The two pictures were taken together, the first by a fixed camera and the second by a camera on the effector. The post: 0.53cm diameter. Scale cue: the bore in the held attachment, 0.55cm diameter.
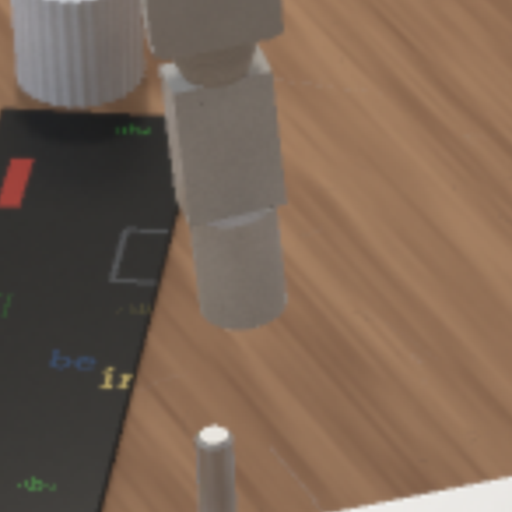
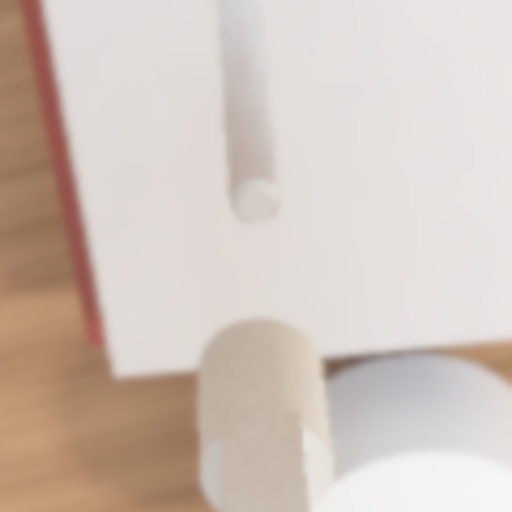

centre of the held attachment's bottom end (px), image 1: (243, 305)
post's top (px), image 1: (213, 434)
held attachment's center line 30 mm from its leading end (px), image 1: (221, 122)
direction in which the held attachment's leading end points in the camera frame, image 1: [0.07, 0.79, 0.61]
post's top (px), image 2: (255, 205)
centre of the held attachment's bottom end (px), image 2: (259, 369)
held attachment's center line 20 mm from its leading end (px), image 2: (268, 492)
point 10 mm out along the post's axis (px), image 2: (260, 260)
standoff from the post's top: 21.5 mm
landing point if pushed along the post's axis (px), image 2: (250, 246)
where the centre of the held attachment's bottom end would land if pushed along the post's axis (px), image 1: (249, 432)
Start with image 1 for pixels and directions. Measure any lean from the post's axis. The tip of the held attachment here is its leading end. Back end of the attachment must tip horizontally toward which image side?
Right
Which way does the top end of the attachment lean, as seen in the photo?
Left
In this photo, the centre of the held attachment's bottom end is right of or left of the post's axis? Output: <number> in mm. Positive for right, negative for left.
4.9
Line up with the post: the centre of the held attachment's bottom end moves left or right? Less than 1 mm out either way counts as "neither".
left
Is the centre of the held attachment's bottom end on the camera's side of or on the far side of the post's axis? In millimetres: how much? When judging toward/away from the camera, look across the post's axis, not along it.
far side, 0.1 mm
